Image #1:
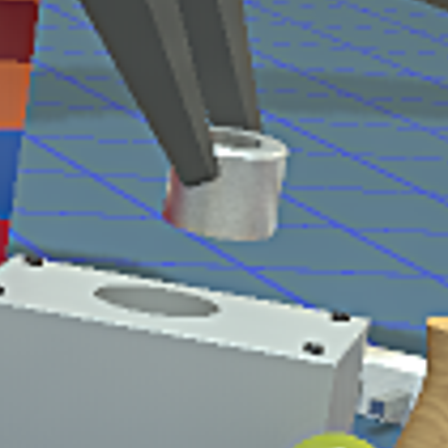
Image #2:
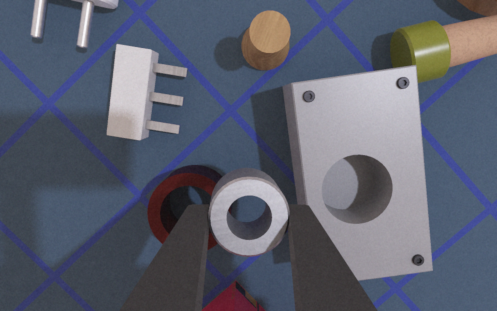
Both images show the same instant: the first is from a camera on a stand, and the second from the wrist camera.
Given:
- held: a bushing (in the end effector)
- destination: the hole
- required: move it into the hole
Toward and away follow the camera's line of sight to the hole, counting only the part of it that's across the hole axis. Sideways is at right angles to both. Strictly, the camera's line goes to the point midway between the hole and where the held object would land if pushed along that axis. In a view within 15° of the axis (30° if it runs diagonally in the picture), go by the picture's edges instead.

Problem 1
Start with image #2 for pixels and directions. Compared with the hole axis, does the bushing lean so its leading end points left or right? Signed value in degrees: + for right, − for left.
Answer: -3
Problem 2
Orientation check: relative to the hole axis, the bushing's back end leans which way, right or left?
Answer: Right
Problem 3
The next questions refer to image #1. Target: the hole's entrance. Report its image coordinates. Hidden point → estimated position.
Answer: (156, 300)
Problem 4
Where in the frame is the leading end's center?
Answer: (218, 223)
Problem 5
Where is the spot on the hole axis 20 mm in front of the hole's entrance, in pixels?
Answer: (170, 206)
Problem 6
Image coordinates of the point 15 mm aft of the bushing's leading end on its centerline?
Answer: (229, 157)
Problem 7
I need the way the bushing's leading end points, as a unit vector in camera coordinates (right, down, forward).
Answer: [-0.13, 0.95, 0.30]
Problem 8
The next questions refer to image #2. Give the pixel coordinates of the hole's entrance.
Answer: (357, 189)
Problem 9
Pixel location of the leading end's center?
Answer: (246, 202)
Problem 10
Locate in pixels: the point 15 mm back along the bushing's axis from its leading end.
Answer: (248, 214)
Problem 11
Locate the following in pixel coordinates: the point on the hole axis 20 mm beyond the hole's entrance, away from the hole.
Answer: (374, 204)
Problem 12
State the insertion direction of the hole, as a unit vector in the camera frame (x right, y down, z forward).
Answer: [0.00, -0.14, 0.99]
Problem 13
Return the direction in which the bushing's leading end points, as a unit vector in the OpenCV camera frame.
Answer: [-0.05, -0.11, 0.99]
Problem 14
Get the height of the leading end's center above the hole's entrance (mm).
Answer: 10 mm
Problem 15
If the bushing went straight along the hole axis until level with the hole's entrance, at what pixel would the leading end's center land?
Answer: (246, 195)
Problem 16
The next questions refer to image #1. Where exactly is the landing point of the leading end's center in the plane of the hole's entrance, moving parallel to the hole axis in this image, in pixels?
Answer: (211, 268)
